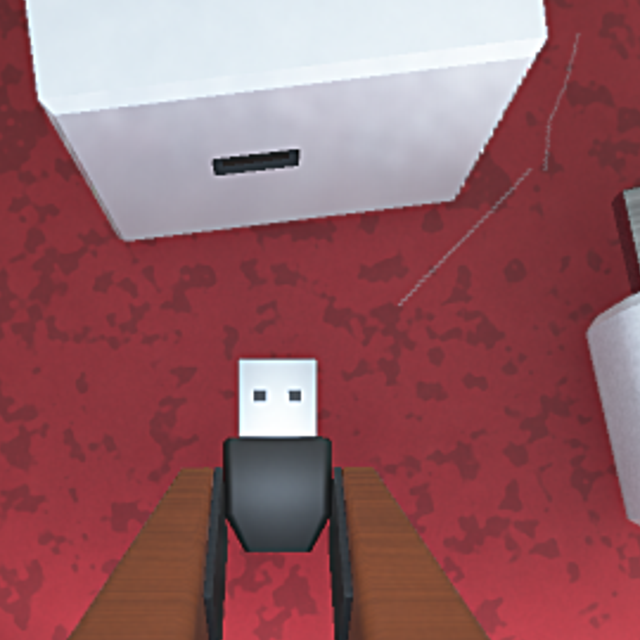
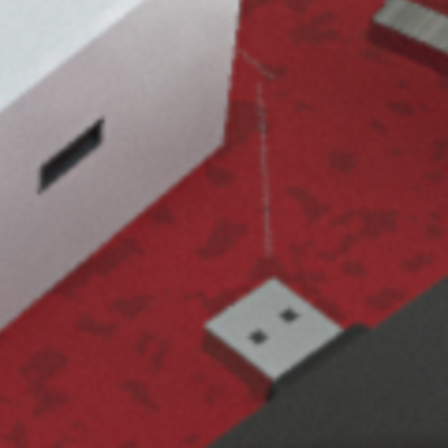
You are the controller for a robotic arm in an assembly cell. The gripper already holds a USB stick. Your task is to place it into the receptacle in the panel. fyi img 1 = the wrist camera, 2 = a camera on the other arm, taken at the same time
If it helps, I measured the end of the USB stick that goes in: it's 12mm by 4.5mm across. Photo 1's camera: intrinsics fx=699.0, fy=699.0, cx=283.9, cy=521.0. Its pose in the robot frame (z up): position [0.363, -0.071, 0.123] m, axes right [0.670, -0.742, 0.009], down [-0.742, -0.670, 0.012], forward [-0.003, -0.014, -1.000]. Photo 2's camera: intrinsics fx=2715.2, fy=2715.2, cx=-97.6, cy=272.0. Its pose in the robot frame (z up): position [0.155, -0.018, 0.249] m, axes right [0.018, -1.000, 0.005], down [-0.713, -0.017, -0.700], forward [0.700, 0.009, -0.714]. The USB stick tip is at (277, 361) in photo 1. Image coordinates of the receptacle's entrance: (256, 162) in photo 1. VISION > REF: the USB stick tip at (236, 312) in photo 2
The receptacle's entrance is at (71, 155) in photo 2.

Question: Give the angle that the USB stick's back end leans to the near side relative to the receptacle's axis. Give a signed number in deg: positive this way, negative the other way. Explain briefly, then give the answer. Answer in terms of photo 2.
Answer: Tip at (236, 312)
10 mm back along its center line: (298, 359)
If it were straight, that would be at (304, 354)
The difference has a component of 2.1 px to the near side
At about 2.87 px/mm, that's 2.1 / 2.87 = 0.7 mm
Its back end leans asin(0.7 / 10) = 4° that way, so its tip points to the far side
Answer: 4
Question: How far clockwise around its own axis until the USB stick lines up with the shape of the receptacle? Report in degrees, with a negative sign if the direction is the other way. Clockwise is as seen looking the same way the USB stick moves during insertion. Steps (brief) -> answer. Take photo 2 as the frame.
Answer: Across its tip, its midline runs from (201, 336) to (271, 289)
Matched to the receptacle, that would run from (201, 336) to (271, 289)
So it's rolled about 0°
Answer: 0
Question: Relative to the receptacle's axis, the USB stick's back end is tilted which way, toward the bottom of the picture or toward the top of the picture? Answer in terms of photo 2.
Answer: down
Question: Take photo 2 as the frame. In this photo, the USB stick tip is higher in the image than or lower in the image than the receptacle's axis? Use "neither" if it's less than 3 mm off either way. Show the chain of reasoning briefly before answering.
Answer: Tip at (236, 312), receptacle at (71, 155)
Gap along the axis ≈ 26.4 mm
Pushed straight in, it lands at (65, 209)
Its miss has a component of 49.5 px toward the bottom of the picture
Scale that way ≈ 8.14 px/mm
Offset = 49.5 / 8.14 = 6.1 mm
Answer: lower
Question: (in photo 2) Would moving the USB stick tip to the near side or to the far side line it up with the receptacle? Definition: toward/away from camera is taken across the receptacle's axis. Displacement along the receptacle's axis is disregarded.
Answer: near side
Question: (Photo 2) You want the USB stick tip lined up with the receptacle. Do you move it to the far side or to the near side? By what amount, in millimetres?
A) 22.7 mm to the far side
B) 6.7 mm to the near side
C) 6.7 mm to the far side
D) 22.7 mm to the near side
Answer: B
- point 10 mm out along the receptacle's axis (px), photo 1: (265, 232)
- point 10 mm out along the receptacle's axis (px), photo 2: (135, 193)
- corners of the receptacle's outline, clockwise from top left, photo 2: (39, 166), (104, 115), (101, 144), (37, 195)
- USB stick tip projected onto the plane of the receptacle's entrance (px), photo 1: (255, 192)
